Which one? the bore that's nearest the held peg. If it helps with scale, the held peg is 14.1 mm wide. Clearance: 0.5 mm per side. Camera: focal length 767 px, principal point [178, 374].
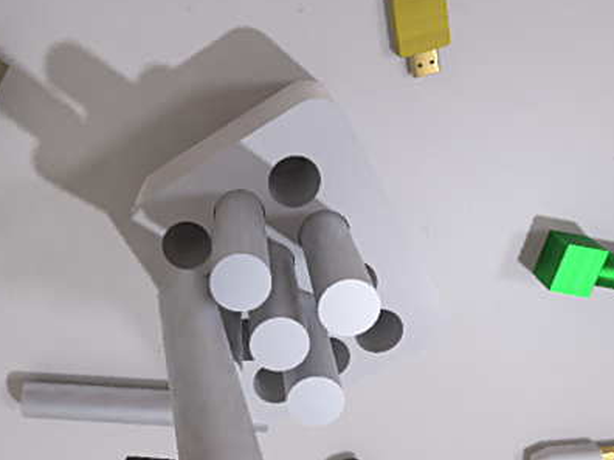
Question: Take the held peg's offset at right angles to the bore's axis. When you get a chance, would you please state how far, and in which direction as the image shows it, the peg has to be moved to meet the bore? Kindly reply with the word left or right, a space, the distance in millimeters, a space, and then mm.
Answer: left 2 mm
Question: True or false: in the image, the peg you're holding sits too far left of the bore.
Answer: False
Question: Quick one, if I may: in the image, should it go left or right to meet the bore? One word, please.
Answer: left
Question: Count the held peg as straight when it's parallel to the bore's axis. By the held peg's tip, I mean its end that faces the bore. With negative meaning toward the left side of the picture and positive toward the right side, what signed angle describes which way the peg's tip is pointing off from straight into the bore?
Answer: -8°
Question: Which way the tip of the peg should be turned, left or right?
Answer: It should be turned to the right.
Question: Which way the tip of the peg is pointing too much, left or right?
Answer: It points too much to the left.
